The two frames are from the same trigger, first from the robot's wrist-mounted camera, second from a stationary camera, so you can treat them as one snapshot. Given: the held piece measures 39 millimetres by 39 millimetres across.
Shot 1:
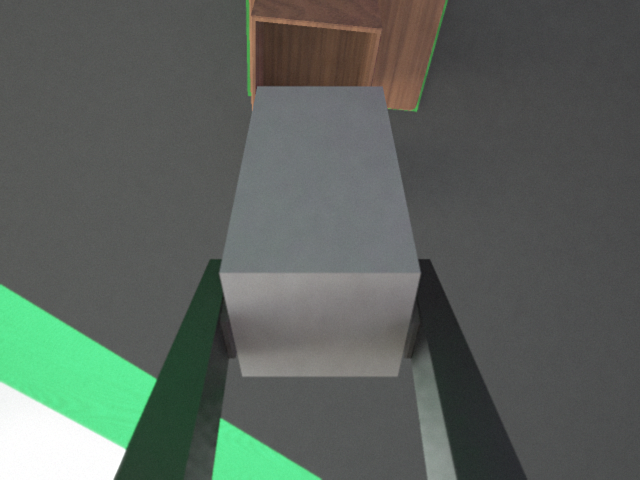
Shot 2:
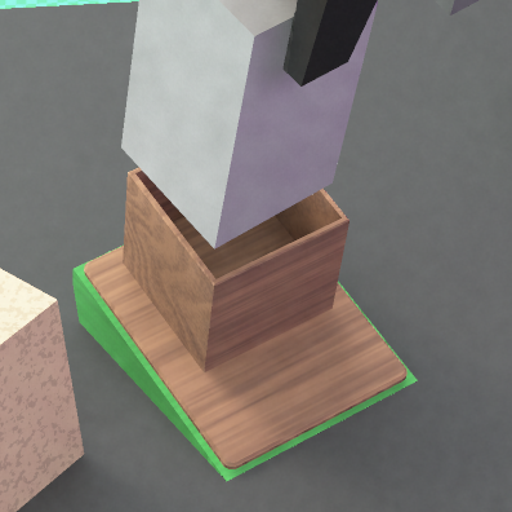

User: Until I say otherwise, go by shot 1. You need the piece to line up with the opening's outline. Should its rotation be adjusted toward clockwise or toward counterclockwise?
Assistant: It should be adjusted toward clockwise.

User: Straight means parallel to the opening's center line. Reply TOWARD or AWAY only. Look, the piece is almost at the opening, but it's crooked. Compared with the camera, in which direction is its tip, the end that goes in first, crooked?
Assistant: AWAY

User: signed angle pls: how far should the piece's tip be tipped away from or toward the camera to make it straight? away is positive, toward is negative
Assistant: -2.7°

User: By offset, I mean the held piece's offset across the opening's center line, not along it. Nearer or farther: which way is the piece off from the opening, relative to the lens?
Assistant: Farther

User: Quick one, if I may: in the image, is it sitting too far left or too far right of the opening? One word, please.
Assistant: right

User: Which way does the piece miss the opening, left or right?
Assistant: right

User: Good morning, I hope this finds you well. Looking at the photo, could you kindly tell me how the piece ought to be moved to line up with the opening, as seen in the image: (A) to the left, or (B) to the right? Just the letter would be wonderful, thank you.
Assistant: A
